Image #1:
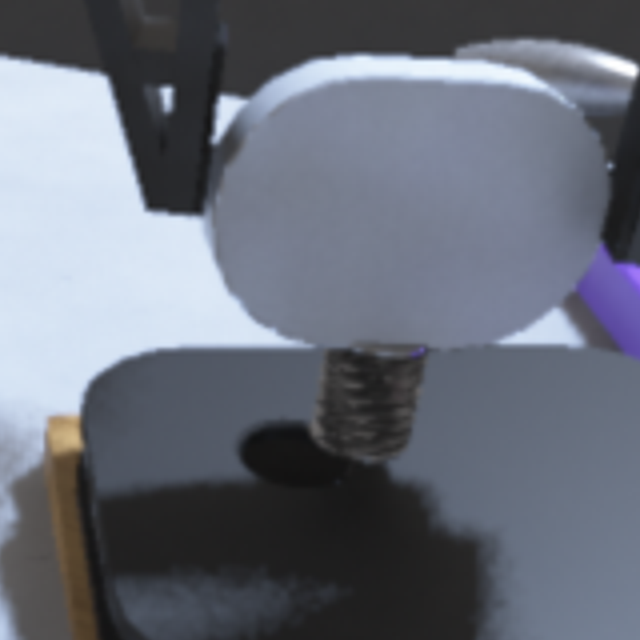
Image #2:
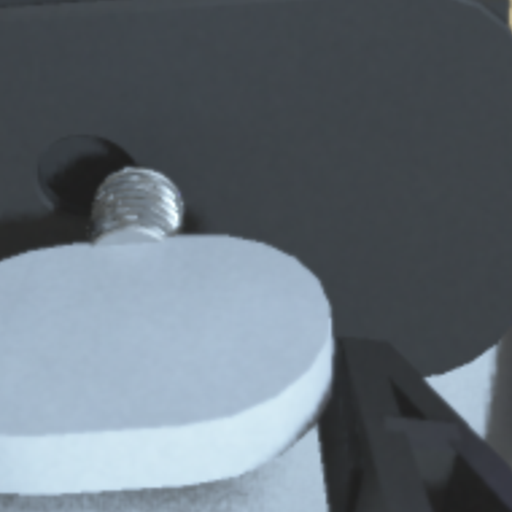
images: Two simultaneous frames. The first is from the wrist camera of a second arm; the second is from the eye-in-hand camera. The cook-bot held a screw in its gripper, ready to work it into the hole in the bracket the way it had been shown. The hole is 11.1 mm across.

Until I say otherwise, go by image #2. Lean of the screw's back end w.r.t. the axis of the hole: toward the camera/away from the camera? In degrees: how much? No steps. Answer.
Toward, 7 degrees
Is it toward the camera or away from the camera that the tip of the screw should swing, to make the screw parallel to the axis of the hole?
Toward
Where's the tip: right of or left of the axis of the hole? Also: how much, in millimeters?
Right, 6 mm
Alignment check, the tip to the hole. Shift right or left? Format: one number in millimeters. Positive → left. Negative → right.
+6
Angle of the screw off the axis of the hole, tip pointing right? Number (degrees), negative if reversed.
0
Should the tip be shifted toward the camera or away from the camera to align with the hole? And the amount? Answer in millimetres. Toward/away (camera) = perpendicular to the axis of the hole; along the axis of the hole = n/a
0 mm
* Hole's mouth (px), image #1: (294, 452)
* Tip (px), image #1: (358, 440)
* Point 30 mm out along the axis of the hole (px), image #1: (341, 178)
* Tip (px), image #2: (138, 205)
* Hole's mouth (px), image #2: (87, 180)
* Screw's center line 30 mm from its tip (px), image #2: (116, 400)
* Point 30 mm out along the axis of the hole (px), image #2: (42, 396)
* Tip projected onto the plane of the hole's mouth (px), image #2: (140, 189)
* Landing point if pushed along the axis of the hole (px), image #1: (354, 462)
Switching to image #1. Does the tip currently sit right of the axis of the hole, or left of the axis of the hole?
Right
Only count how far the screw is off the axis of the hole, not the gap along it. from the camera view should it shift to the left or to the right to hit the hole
to the left
